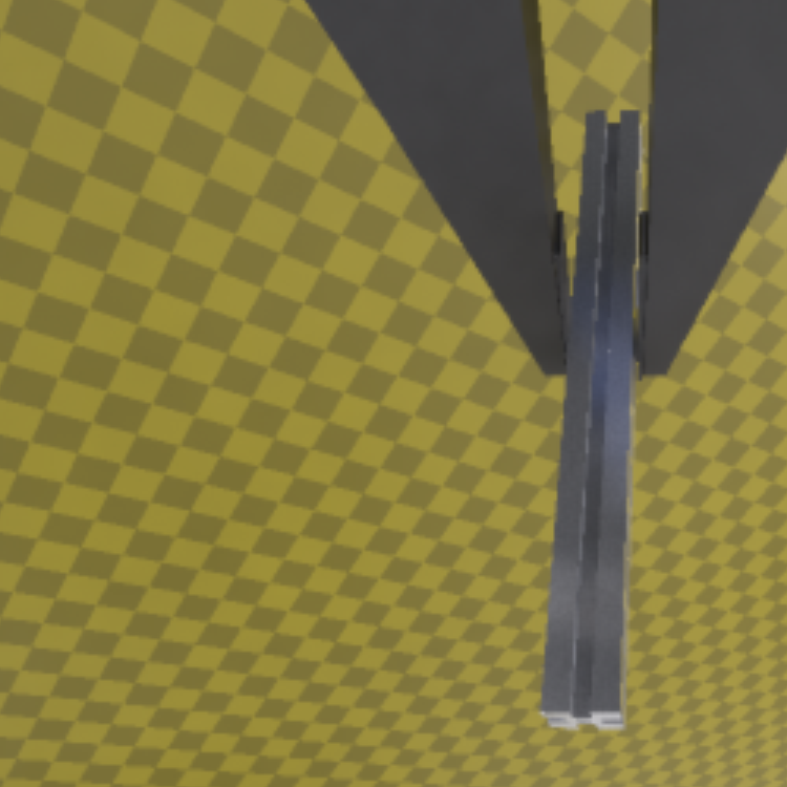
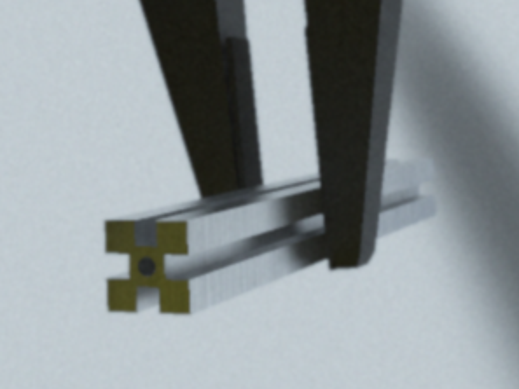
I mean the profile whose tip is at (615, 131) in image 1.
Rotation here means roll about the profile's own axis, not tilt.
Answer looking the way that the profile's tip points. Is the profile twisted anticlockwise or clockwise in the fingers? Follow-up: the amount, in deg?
4 degrees anticlockwise
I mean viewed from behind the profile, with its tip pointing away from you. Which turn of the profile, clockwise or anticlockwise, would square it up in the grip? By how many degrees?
4 degrees clockwise
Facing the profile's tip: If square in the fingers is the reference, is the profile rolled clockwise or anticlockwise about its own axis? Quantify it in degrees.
4 degrees clockwise
